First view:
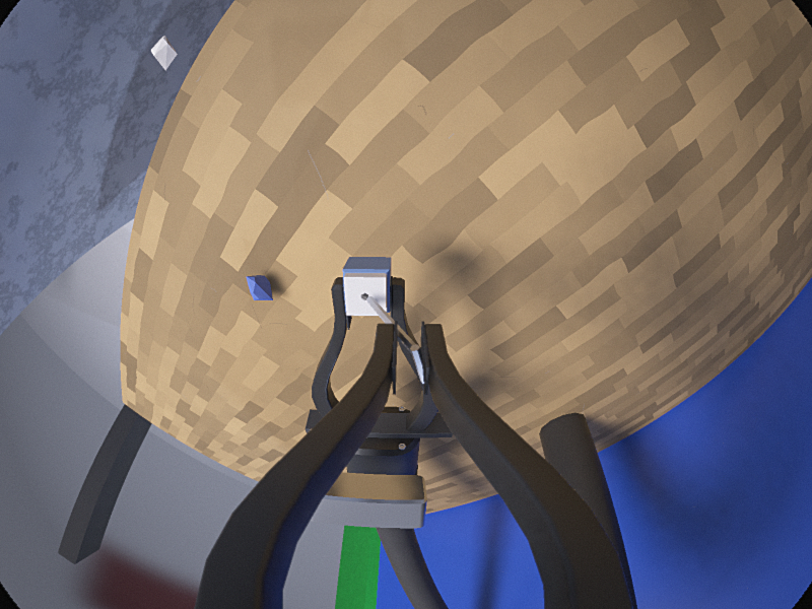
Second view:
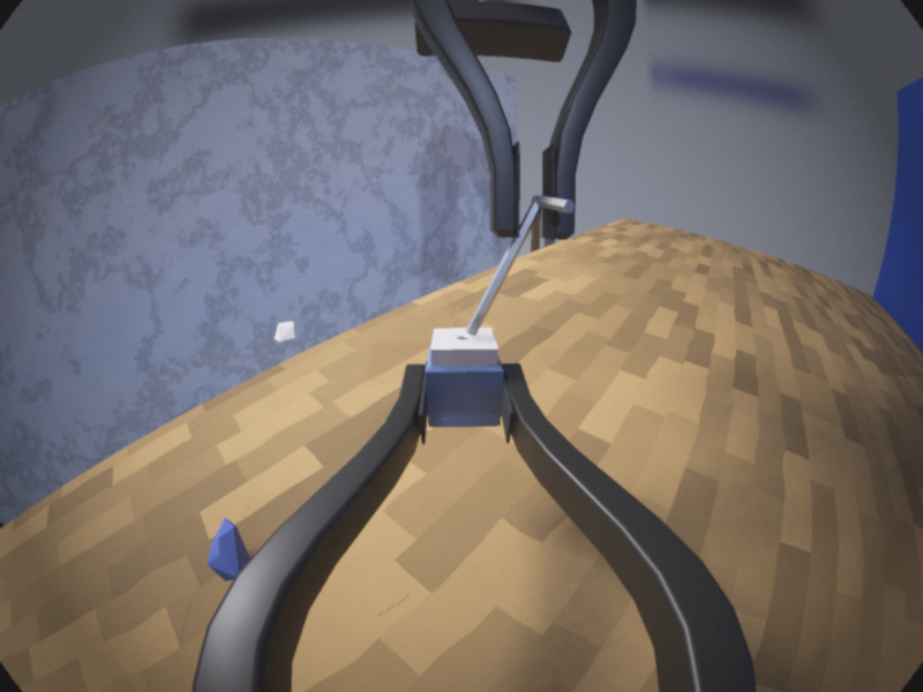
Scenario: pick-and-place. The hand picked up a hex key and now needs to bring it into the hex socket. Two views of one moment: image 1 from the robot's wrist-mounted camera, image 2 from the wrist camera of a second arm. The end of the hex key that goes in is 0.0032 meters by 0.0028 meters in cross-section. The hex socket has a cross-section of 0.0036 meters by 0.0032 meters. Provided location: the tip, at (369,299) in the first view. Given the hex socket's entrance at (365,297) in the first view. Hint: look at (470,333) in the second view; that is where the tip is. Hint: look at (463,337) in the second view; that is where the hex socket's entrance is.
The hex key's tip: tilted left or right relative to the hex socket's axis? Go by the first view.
left

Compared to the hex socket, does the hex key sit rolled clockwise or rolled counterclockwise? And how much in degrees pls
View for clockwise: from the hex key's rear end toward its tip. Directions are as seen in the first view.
Hard to tell from this view: somewhere between 12° clockwise and 23° counterclockwise. A closer look or another angle would help.
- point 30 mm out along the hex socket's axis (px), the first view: (356,334)
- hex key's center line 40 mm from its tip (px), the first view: (413,348)
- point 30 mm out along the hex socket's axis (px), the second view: (463,231)
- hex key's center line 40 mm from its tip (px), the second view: (536,206)
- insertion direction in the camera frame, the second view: [0.00, 0.94, 0.35]
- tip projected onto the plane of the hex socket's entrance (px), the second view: (470,338)
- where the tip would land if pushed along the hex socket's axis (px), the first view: (369,297)
